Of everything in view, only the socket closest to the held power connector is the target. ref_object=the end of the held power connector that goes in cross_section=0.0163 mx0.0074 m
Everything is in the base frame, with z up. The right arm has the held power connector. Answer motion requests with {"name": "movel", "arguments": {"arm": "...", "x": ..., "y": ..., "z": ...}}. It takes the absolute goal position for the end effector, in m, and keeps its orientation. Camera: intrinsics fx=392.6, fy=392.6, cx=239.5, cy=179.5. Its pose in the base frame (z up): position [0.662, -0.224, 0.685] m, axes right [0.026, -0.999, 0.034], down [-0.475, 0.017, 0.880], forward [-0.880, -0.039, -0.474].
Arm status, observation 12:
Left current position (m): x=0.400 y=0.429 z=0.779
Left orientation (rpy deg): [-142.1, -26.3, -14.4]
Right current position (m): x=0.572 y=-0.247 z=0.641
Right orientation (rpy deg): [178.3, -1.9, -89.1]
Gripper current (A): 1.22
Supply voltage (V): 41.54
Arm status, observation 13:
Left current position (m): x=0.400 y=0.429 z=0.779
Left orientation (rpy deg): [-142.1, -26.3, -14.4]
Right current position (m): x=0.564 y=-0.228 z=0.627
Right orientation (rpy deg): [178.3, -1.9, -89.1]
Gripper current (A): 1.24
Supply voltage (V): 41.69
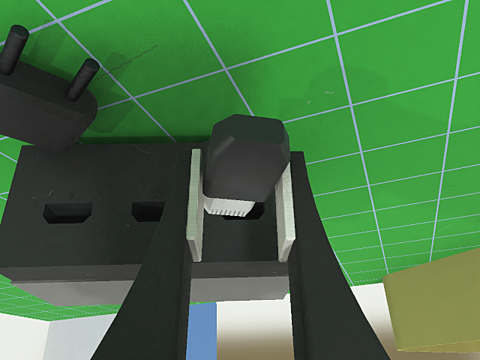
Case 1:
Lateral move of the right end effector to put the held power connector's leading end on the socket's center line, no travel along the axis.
{"name": "movel", "arguments": {"arm": "right", "x": 0.564, "y": -0.233, "z": 0.623}}
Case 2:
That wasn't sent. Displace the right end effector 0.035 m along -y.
{"name": "movel", "arguments": {"arm": "right", "x": 0.564, "y": -0.263, "z": 0.627}}
